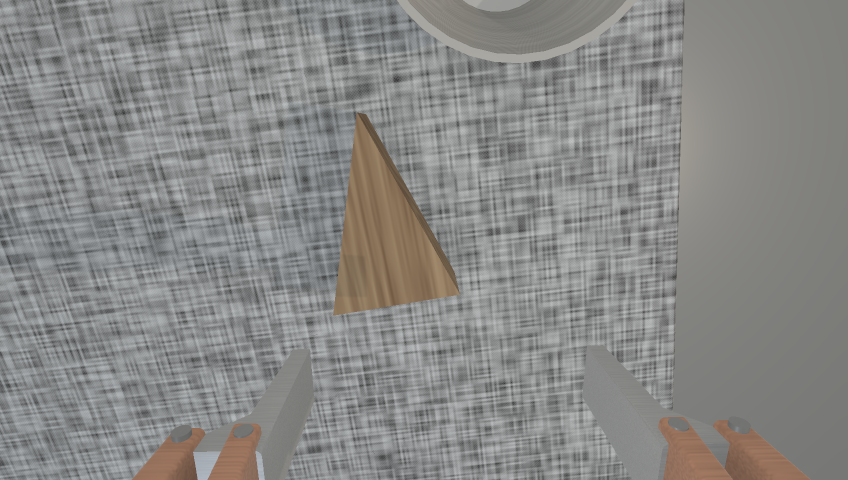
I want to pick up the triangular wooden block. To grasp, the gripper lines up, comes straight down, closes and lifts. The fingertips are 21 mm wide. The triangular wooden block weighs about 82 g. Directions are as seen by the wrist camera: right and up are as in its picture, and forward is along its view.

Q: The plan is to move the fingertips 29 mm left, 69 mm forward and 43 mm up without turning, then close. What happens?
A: The fingers miss it, and close on air.

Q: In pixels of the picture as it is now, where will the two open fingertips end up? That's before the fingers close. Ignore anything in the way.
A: (290, 249) and (478, 247)

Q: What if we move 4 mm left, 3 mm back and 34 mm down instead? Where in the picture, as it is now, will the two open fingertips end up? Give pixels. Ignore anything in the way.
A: (297, 475) and (574, 470)

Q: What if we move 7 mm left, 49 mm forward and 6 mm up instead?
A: (324, 330) and (531, 327)

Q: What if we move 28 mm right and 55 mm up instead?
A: (391, 219) and (663, 217)

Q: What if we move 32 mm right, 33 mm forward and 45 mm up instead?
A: (407, 247) and (631, 244)
